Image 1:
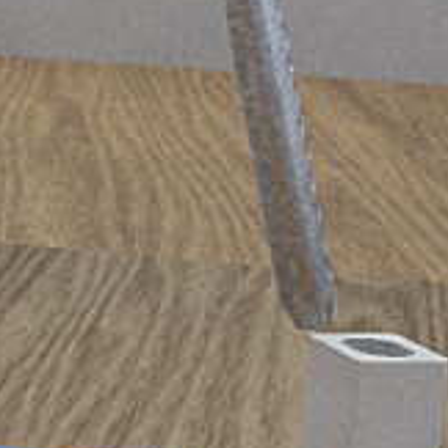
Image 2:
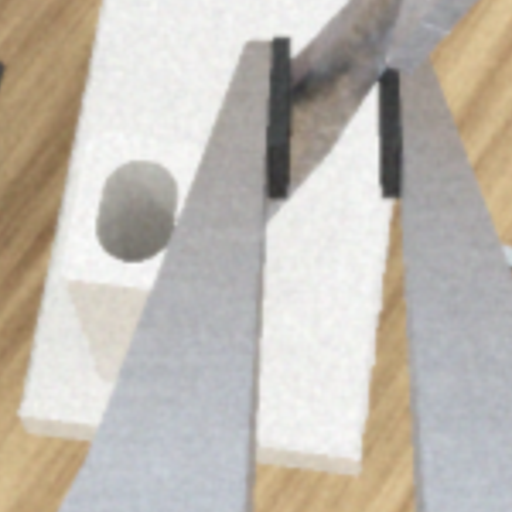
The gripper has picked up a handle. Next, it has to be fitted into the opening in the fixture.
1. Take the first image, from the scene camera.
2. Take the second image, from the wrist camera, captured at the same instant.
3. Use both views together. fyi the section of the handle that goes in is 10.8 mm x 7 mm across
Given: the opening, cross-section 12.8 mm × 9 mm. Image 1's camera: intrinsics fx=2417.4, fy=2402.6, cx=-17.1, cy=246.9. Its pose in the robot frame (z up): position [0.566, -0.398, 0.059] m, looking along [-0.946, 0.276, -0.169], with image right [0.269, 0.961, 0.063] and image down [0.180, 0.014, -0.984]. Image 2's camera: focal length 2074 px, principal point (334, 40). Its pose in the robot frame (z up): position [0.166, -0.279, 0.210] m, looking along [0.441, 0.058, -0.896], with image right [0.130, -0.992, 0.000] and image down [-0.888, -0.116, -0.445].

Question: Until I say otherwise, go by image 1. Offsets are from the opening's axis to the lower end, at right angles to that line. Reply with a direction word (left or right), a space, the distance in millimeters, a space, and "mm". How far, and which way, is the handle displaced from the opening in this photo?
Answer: left 9.6 mm
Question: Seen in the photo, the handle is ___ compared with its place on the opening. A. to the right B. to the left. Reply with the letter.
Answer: B
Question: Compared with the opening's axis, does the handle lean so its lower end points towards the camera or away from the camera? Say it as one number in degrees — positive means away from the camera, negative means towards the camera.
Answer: -1
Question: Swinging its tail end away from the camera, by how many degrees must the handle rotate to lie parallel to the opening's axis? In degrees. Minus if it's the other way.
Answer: -1
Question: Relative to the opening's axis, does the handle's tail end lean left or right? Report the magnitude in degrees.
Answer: Left, 15°
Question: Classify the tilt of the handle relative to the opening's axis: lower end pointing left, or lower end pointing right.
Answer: Right
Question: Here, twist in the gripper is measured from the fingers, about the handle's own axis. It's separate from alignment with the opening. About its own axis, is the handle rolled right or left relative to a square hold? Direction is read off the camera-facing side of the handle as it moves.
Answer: Left
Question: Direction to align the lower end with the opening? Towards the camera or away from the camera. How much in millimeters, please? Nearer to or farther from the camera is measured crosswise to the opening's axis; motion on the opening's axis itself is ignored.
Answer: Away, 4.4 mm
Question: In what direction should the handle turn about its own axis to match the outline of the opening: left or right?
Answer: Right
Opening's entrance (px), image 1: (378, 347)
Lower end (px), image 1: (312, 326)
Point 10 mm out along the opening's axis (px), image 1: (384, 280)
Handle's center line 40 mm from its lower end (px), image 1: (261, 54)
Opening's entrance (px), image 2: (137, 210)
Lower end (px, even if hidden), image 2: (226, 212)
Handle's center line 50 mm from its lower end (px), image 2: (318, 95)
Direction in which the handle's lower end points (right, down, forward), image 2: [-0.21, 0.29, 0.93]
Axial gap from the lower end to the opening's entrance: 3.1 mm
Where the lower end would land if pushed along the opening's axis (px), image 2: (228, 222)
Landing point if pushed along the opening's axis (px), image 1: (311, 347)
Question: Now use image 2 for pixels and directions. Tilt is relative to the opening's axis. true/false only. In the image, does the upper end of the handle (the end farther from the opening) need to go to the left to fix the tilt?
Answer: true
